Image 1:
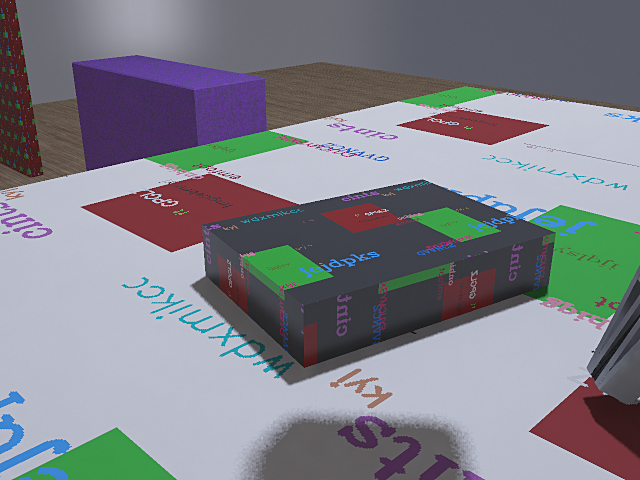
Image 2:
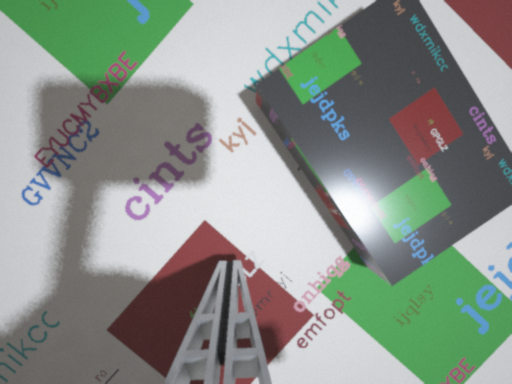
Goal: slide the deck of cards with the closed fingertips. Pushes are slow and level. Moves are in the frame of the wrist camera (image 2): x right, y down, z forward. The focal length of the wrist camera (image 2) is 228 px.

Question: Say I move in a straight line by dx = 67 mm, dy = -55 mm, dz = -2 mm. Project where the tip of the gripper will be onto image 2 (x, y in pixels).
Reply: (380, 144)

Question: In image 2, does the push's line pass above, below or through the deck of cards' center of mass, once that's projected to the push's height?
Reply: Through it

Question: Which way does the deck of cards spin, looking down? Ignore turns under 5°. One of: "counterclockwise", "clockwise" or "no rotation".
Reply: no rotation
